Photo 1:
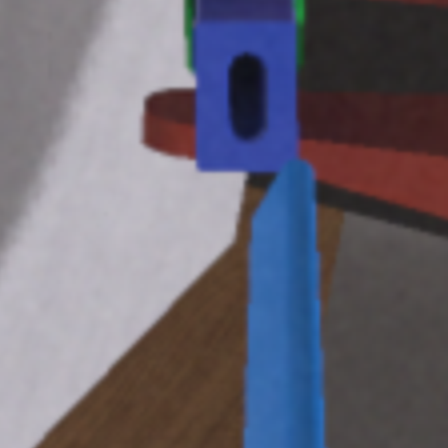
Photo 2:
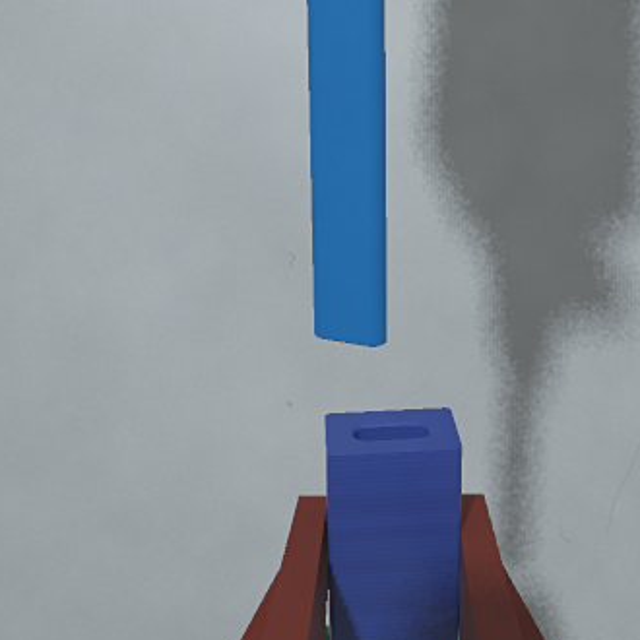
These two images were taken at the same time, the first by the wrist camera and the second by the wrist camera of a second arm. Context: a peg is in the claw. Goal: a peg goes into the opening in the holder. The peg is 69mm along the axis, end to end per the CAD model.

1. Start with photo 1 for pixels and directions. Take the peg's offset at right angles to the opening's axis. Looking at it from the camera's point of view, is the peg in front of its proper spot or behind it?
behind
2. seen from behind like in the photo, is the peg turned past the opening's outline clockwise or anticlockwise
clockwise
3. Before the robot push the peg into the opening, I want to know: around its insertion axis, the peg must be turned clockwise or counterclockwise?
Counterclockwise
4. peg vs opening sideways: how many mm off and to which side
3 mm, right
